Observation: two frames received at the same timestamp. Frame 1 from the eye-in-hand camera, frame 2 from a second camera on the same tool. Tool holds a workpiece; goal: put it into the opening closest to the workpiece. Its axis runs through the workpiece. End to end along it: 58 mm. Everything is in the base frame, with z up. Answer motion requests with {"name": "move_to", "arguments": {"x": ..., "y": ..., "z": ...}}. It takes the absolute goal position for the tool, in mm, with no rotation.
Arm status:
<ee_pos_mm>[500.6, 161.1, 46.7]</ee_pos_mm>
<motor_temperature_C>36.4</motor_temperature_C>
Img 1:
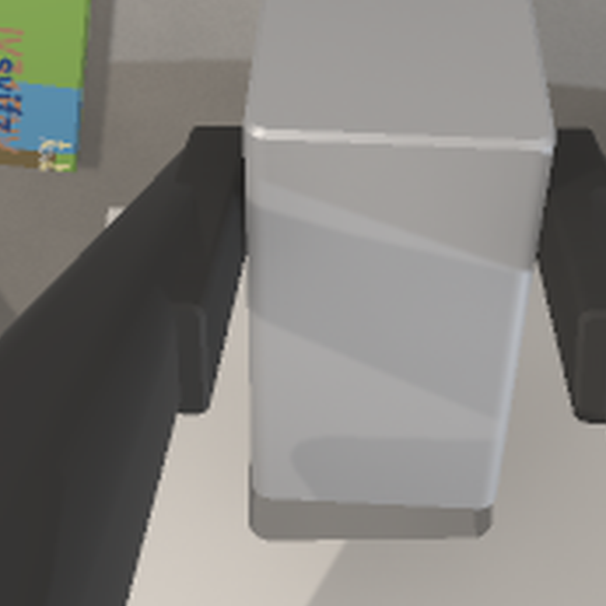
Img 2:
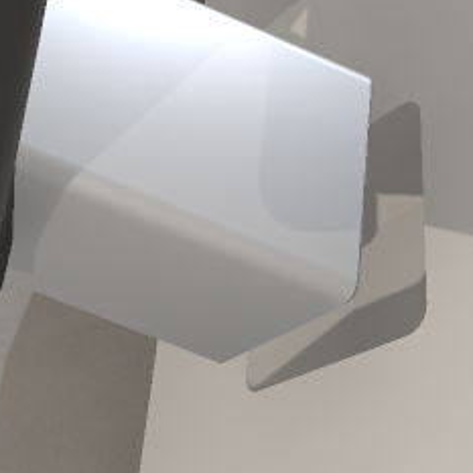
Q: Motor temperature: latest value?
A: 36.4 C
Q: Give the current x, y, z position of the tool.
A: [500.6, 161.1, 46.7]
